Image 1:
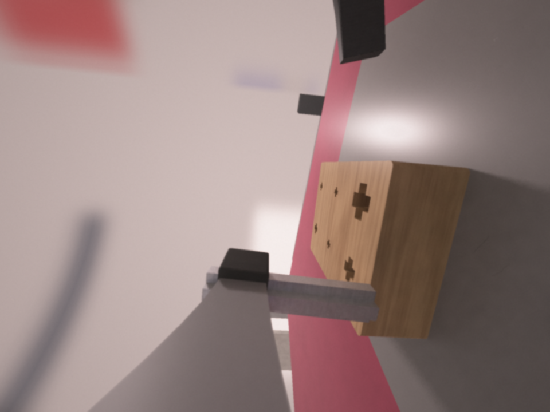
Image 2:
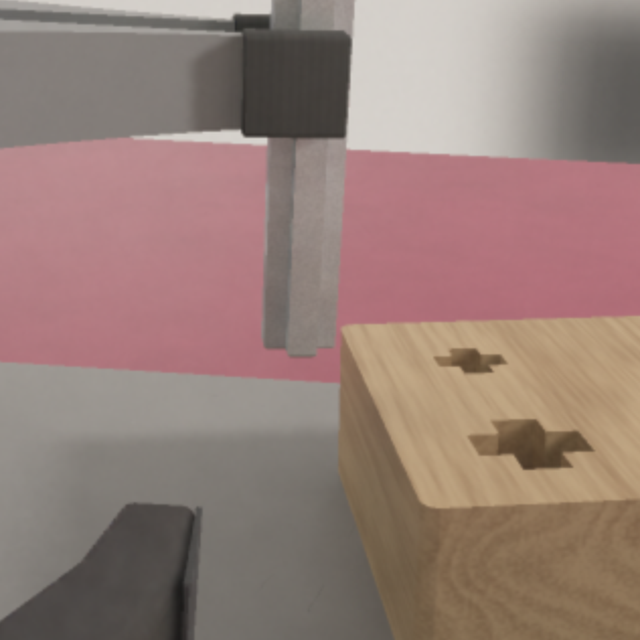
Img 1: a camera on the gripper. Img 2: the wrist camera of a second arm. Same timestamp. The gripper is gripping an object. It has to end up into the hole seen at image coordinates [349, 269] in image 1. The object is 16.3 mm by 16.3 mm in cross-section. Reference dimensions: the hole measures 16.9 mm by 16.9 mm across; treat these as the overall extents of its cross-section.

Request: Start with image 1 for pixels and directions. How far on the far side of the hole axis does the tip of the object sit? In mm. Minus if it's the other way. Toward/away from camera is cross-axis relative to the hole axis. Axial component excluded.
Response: -39
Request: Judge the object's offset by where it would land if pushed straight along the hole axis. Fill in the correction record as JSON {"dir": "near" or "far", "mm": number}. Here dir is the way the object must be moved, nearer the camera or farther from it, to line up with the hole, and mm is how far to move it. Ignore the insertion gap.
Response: {"dir": "far", "mm": 39}
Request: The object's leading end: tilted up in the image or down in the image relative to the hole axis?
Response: down
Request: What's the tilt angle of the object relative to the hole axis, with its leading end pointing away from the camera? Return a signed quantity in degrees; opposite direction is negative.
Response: 0
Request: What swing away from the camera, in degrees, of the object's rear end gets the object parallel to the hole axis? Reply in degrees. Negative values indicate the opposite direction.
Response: 0
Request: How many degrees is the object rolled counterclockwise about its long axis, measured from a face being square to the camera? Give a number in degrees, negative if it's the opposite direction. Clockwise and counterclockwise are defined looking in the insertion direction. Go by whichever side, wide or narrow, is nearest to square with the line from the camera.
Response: -32
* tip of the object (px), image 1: (370, 303)
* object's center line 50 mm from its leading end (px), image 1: (267, 291)
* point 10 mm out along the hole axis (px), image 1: (334, 268)
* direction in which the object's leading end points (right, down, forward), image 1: [0.99, 0.12, 0.03]
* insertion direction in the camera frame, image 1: [1.00, 0.08, 0.05]
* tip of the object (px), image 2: (297, 344)
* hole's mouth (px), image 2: (470, 360)
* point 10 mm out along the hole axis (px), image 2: (473, 321)
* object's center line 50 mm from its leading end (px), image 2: (307, 127)
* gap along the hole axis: 7 mm
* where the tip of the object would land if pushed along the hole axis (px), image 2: (297, 373)
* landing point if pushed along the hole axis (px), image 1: (384, 304)
